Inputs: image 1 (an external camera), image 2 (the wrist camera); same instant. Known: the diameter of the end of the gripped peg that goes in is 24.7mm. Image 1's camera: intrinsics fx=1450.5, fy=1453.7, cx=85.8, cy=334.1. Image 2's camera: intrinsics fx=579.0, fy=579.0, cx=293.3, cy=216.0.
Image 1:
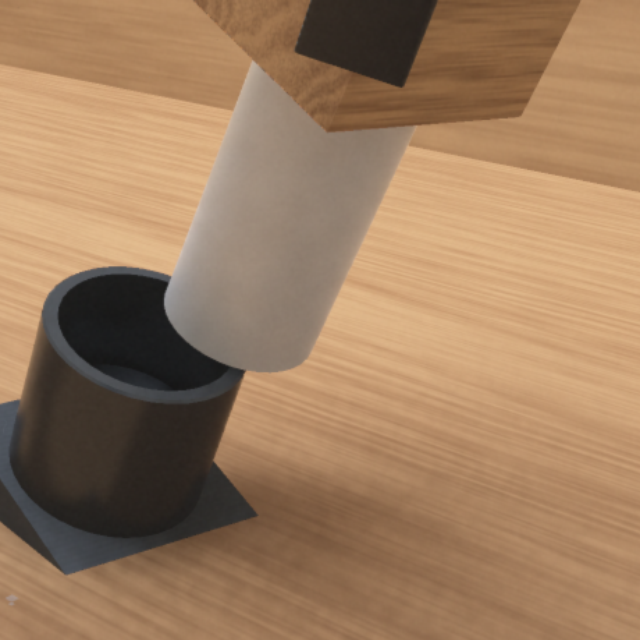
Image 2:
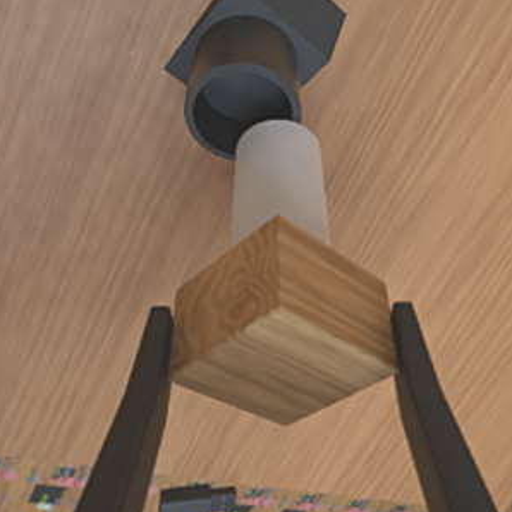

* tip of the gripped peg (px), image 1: (239, 319)
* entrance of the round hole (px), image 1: (147, 329)
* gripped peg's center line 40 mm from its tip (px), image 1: (329, 103)
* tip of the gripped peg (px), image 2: (278, 154)
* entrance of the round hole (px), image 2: (243, 116)
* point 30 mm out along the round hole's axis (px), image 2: (238, 186)
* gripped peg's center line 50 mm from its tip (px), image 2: (281, 292)
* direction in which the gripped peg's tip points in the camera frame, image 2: [-0.03, -0.72, 0.69]
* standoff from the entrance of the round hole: 1 mm
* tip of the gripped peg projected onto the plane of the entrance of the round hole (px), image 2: (278, 152)
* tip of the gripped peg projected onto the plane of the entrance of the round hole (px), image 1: (237, 323)
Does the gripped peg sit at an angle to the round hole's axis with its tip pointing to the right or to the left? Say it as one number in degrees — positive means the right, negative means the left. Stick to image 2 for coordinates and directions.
0
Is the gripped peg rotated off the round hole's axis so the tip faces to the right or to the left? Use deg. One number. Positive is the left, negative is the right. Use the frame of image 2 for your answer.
0
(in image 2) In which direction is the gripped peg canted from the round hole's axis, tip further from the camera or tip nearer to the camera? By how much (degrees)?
nearer, 3°
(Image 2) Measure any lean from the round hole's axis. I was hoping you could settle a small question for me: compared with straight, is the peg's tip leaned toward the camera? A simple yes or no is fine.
Yes
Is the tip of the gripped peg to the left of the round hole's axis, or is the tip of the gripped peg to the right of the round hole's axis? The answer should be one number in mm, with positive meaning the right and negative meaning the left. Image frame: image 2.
10
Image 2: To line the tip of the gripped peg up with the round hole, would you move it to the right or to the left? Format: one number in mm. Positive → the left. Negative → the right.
10
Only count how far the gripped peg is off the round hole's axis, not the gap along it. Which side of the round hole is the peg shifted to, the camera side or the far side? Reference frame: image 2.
The far side, 12 mm.
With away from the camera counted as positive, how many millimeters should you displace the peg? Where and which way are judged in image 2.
-12 mm
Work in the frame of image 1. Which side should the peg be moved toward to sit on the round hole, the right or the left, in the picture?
left
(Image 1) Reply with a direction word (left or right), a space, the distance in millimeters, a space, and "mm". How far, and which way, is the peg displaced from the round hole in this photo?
right 13 mm
